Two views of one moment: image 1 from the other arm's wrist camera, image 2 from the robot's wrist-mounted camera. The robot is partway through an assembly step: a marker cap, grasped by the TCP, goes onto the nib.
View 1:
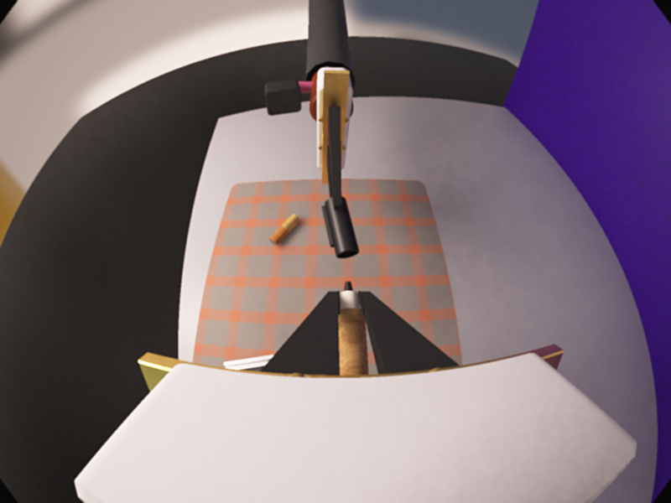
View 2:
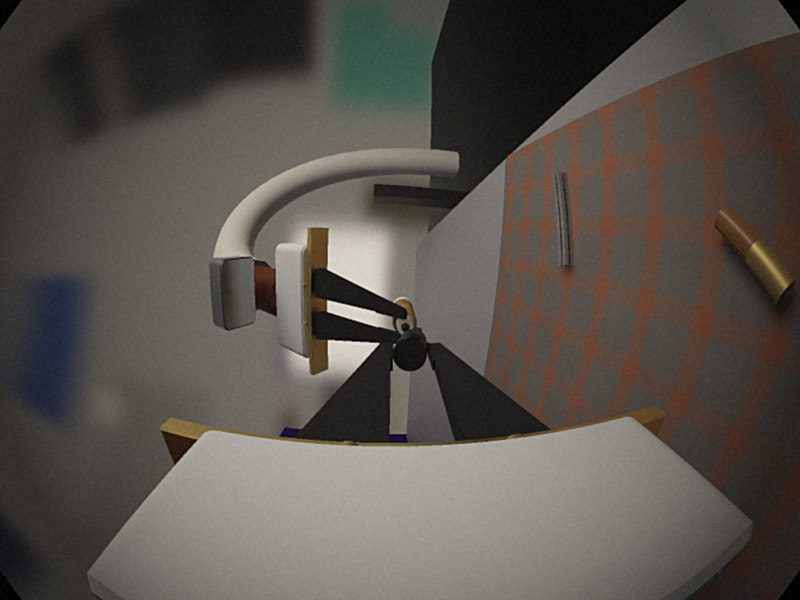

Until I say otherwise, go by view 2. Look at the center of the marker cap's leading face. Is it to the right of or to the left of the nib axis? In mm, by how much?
Right, 3.5 mm

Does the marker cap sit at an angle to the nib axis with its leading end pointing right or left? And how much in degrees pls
Right, 4 degrees

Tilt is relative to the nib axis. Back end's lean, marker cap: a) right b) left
b

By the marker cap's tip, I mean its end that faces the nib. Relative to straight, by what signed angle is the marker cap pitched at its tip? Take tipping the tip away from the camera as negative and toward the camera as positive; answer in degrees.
-11°

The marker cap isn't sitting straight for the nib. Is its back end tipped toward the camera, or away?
Toward

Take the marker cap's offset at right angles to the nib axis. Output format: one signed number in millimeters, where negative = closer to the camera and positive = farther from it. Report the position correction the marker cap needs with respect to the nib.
-2.1

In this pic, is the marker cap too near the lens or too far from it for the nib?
Too far
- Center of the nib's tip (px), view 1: (348, 282)
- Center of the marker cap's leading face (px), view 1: (347, 254)
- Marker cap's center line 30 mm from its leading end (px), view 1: (338, 215)
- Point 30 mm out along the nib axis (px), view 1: (345, 239)
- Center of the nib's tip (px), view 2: (405, 330)
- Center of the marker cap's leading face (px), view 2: (413, 342)
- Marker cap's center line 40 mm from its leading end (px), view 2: (409, 354)
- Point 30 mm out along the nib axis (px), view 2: (407, 344)
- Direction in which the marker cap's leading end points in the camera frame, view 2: [0.09, -0.01, 1.00]
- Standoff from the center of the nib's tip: 20.9 mm
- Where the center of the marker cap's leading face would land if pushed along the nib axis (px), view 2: (411, 332)
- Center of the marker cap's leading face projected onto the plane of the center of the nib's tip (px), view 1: (349, 284)

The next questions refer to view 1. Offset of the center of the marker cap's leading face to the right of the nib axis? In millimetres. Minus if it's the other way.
1.0
